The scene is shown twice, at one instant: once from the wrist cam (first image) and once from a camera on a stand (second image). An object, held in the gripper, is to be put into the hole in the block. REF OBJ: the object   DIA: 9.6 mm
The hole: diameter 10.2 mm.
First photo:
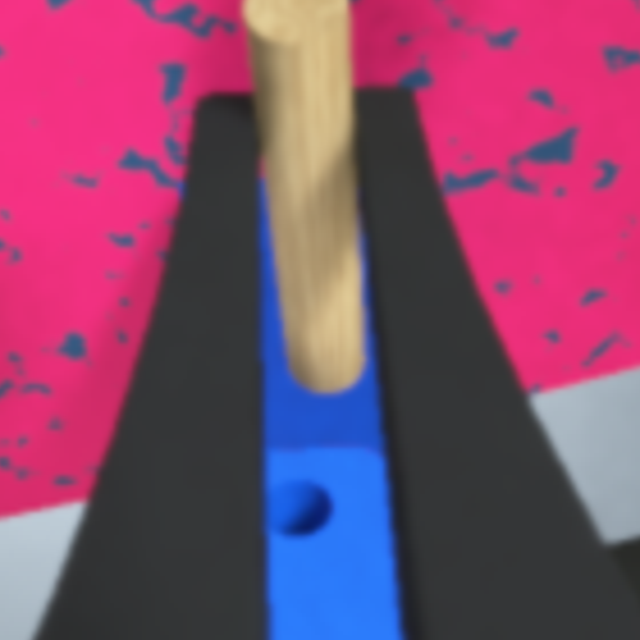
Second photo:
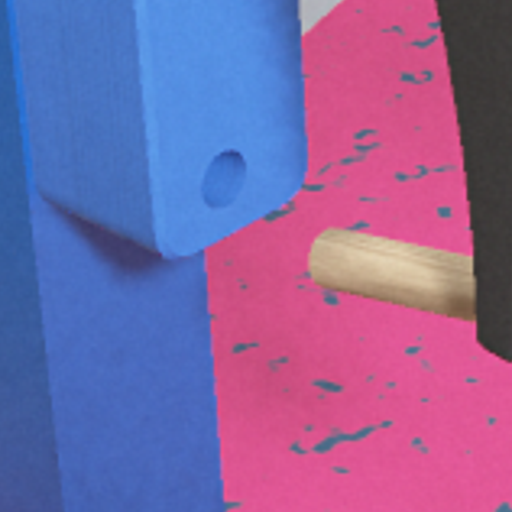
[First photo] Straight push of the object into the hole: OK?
No. Swing the object's rear end 10° away from the viewer, pivoting on its leading end. Shift the object 5.1 mm to the left and 1.5 mm toward the viewer. Then guide it straight in.
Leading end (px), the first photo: (326, 360)
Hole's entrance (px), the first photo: (296, 508)
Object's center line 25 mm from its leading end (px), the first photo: (315, 242)
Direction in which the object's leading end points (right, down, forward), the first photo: [0.02, 0.64, 0.77]
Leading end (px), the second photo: (330, 258)
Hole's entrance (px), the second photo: (224, 179)
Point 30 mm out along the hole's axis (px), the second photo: (358, 239)
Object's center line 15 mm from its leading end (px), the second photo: (400, 273)
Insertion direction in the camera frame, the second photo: [-0.73, -0.35, 0.59]
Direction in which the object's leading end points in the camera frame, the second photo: [-0.73, -0.19, 0.66]
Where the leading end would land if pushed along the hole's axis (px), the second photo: (202, 199)
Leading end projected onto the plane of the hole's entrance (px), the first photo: (332, 497)
